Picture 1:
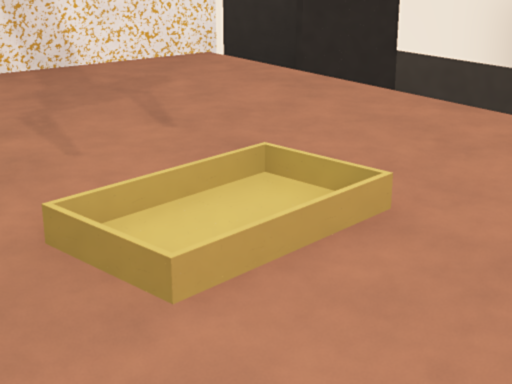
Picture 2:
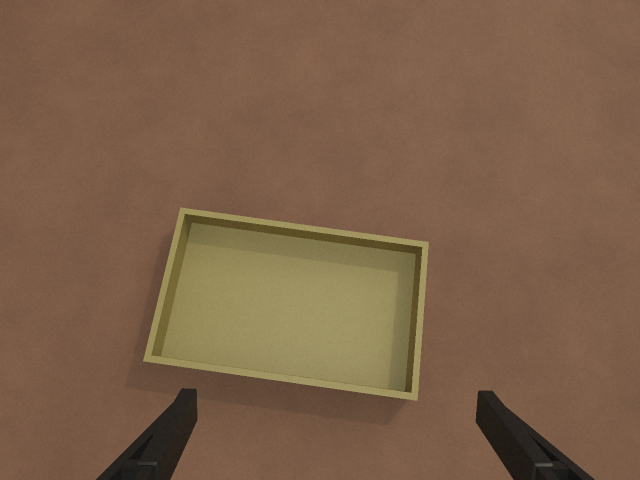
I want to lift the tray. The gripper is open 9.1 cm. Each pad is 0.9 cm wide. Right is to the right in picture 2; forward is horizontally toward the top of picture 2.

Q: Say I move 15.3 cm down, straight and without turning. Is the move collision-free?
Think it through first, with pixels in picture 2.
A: Path of the gripper's tip: (337, 405) to (322, 386)
Height above the table: 15.2 cm to -0.1 cm
After 12.7 cm, a finger hits the tray at (399, 396).
Answer: No.

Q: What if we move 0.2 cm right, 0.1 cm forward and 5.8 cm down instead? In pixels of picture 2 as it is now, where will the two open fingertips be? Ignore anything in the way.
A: (232, 391) and (433, 392)

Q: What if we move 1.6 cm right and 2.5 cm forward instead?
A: (250, 326) and (515, 329)

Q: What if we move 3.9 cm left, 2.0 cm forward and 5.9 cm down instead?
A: (146, 348) and (343, 350)

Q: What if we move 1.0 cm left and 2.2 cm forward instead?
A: (172, 336) and (440, 339)
